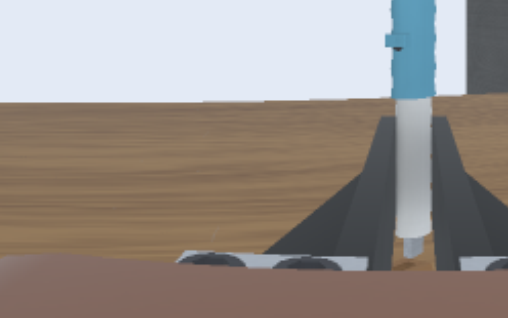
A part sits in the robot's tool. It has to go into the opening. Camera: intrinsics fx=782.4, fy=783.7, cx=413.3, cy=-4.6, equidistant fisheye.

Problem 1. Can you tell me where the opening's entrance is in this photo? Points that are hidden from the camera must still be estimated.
[403, 266]

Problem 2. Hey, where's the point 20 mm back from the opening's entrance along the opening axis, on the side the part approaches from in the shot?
[403, 177]

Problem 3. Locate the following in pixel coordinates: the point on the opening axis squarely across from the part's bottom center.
[403, 256]

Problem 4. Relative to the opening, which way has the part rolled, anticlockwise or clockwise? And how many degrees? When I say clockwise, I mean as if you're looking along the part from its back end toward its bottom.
Hard to tell from this view: probably between 5.0° clockwise and 32.0° anticlockwise. I'd look again from closer, or from another side.

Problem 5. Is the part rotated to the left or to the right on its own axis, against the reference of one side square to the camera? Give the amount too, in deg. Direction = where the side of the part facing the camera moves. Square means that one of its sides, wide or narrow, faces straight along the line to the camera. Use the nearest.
Hard to tell from this view: somewhere between 57.0° left and 20.0° left. I'd look again from closer, or from another side.

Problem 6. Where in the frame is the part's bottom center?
[413, 254]

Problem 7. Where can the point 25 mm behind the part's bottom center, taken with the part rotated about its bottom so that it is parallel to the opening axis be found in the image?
[413, 142]

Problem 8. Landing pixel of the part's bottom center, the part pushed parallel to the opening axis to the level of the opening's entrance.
[413, 264]

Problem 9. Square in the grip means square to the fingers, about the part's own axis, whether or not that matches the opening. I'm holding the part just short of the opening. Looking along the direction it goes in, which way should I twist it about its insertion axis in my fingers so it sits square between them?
Counterclockwise

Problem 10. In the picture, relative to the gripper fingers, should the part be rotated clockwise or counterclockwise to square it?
It should be rotated counterclockwise.

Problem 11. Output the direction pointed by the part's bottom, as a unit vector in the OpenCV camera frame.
[0.00, 1.00, 0.00]
